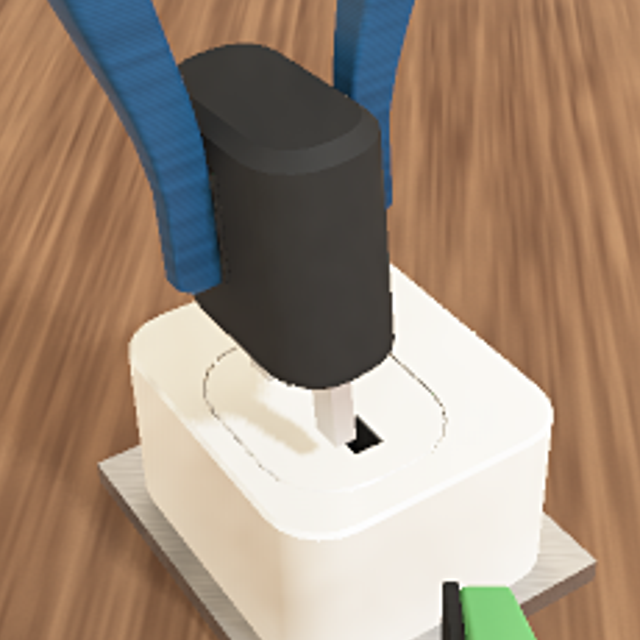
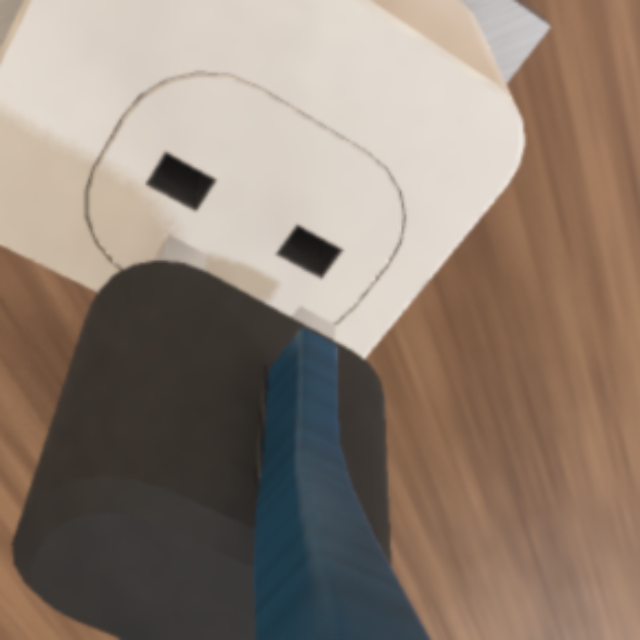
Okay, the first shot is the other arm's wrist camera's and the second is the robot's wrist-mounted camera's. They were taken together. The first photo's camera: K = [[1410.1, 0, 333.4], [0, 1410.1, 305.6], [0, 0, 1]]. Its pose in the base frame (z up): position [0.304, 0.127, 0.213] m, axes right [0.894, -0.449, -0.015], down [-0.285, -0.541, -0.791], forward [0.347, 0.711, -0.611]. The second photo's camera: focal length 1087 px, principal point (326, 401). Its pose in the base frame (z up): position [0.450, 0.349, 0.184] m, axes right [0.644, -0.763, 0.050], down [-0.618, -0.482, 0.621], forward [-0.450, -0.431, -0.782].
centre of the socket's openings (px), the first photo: (322, 400)
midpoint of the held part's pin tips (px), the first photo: (301, 402)
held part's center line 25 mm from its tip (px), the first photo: (287, 287)
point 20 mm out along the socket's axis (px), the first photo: (320, 314)
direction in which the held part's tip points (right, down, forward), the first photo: [0.08, 0.80, 0.60]
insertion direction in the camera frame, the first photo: [0.01, 0.79, 0.61]
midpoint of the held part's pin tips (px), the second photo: (247, 288)
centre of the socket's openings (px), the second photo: (247, 218)
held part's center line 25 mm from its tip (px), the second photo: (234, 394)
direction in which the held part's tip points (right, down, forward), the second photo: [0.01, -0.63, 0.77]
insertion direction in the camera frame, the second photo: [-0.05, -0.62, 0.78]
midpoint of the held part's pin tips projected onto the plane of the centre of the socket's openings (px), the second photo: (247, 265)
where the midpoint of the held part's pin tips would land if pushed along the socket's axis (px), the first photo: (302, 428)
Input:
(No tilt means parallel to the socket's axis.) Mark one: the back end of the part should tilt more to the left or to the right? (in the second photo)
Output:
right
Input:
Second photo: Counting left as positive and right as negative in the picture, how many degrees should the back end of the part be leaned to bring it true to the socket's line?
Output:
-4°
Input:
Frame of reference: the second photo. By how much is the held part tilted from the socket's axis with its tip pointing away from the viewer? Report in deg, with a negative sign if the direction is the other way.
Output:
-1
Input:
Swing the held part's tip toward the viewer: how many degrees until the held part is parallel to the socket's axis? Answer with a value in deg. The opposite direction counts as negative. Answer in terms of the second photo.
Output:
-1
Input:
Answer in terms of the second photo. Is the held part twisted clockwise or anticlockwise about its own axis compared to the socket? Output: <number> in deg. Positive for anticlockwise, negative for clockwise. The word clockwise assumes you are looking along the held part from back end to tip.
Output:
0
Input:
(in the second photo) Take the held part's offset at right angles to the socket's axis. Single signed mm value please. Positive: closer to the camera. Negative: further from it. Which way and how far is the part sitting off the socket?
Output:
-8
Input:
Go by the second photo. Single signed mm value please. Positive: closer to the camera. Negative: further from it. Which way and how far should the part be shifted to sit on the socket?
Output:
8
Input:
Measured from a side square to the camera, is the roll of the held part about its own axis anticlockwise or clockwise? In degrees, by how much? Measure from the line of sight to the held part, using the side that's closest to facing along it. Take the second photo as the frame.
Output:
24° clockwise
